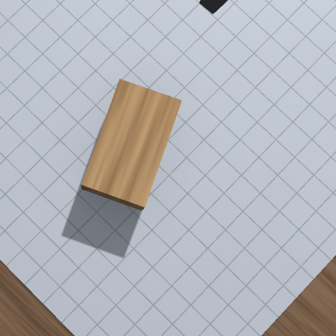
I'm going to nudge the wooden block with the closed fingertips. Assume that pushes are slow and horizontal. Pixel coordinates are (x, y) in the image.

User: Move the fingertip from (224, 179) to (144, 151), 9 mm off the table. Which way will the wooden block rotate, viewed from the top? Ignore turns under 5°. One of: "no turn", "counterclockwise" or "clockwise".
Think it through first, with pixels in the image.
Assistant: In the image, it goes mostly left.
The center of mass is at (130, 145).
The push's line passes through the center of mass.
Pushing left, through the center of mass, slides it with almost no turn.
Answer: no turn
